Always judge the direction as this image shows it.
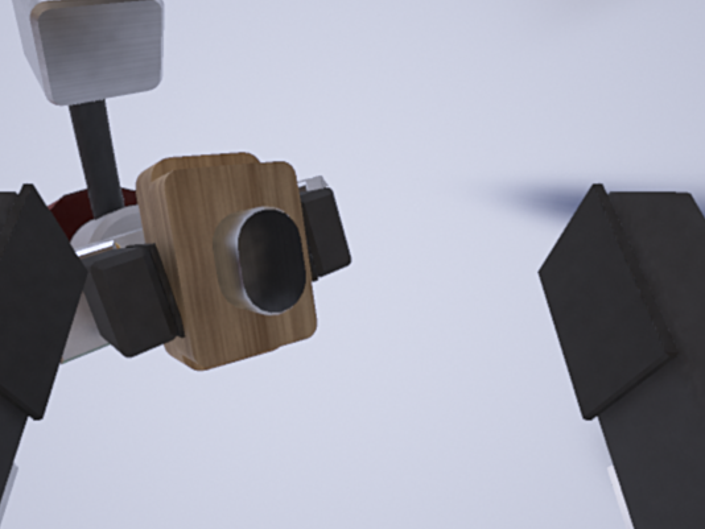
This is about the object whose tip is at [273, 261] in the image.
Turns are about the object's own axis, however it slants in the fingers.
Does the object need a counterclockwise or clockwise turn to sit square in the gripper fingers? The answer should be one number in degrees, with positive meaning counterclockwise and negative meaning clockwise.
9

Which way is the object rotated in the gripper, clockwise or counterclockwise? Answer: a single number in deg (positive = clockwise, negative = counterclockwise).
9
